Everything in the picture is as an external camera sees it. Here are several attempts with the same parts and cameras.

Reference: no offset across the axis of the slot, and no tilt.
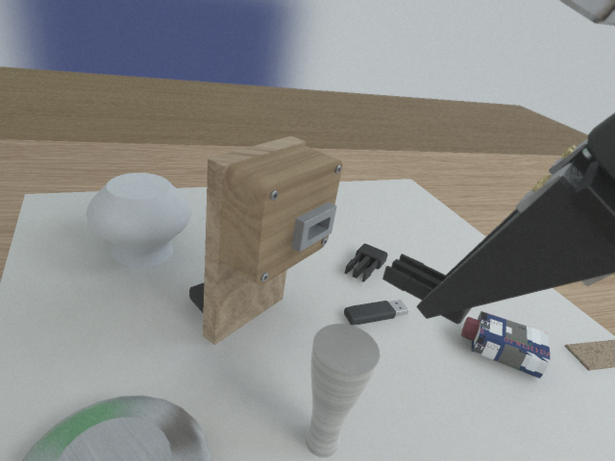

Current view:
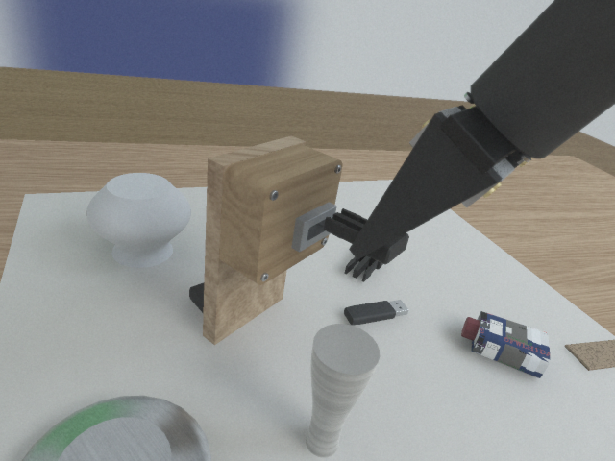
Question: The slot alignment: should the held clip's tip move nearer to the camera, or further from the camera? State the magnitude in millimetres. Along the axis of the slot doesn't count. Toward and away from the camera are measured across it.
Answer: nearer, 5.4 mm
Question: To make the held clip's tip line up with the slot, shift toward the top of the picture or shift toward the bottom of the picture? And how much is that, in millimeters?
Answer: down, 8.5 mm
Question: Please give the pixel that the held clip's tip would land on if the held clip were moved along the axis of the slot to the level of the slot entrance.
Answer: (329, 216)

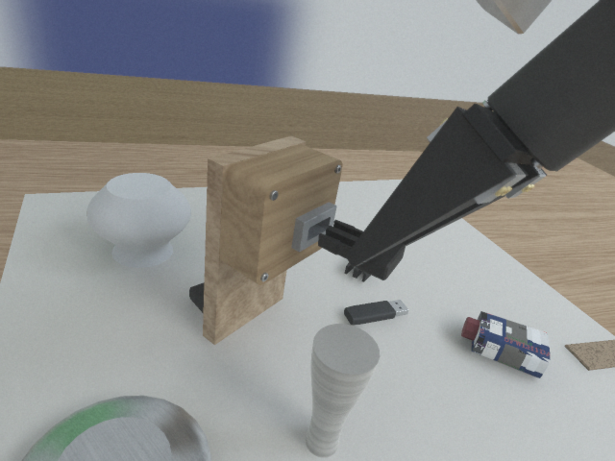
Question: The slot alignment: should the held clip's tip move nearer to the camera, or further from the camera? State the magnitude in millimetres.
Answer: further, 0.1 mm
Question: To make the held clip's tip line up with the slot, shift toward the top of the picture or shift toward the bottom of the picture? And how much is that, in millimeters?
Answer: down, 0.1 mm
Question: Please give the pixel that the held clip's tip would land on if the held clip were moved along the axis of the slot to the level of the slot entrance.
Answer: (319, 228)

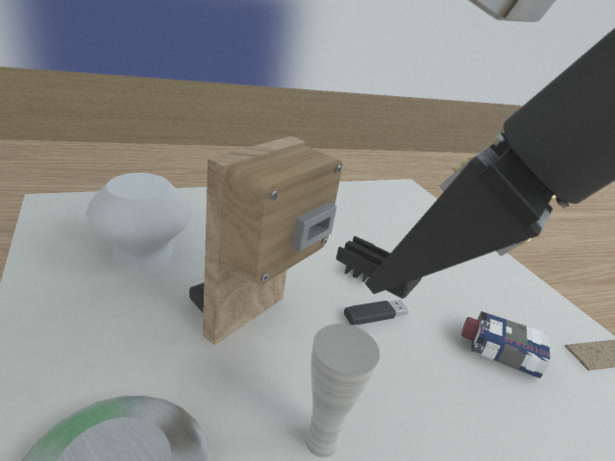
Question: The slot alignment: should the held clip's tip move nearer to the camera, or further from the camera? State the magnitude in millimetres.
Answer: nearer, 1.8 mm
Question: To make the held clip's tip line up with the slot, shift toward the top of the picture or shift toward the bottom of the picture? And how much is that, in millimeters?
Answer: up, 2.5 mm
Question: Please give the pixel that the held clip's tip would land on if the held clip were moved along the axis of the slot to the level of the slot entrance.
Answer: (318, 233)

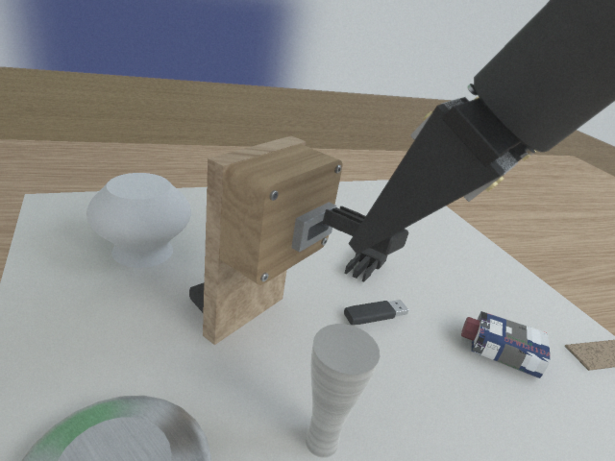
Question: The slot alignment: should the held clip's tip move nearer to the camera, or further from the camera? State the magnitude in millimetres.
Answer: nearer, 2.0 mm
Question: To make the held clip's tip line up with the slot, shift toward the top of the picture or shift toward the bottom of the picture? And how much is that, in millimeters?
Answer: down, 10.5 mm
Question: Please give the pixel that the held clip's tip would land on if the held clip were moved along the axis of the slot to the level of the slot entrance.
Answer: (328, 212)

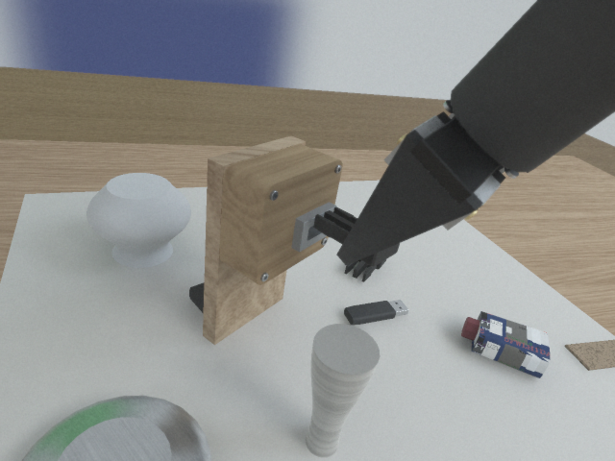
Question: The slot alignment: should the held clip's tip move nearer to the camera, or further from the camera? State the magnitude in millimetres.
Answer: further, 4.3 mm
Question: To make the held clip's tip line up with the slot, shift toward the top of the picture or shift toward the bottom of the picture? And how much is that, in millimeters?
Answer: down, 7.2 mm
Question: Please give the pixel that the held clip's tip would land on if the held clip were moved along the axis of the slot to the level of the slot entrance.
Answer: (321, 215)

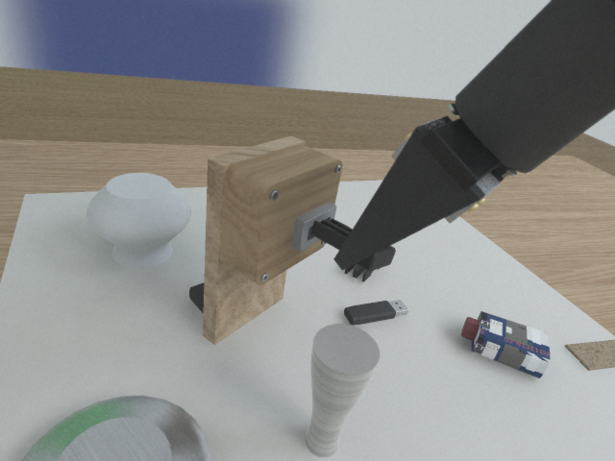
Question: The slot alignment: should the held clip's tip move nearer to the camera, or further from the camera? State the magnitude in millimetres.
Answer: nearer, 0.1 mm
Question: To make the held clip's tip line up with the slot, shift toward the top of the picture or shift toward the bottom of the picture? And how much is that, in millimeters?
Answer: down, 2.1 mm
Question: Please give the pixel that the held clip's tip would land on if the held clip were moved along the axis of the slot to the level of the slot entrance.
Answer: (320, 225)

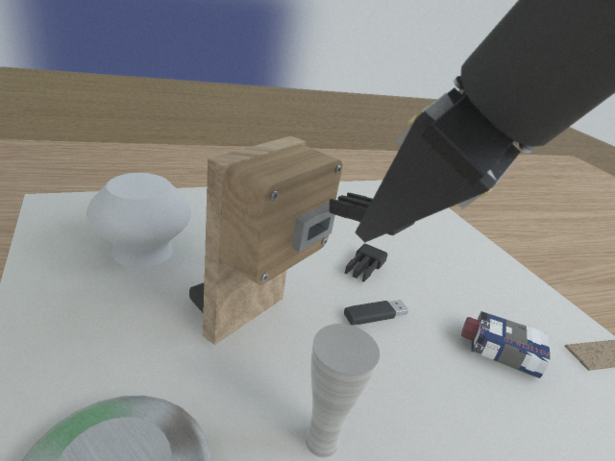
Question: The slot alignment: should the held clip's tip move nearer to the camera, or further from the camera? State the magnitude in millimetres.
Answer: nearer, 1.4 mm
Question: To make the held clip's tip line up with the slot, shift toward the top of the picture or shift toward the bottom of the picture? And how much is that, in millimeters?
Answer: down, 17.9 mm
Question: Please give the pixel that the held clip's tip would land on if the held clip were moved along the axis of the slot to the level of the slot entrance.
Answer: (334, 200)
